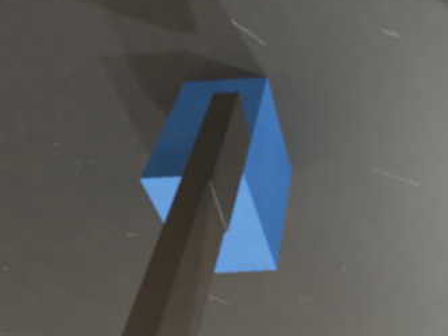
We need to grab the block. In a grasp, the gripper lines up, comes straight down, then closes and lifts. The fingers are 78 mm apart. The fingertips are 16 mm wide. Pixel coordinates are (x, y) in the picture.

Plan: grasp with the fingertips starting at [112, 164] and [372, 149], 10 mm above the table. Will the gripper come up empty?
No
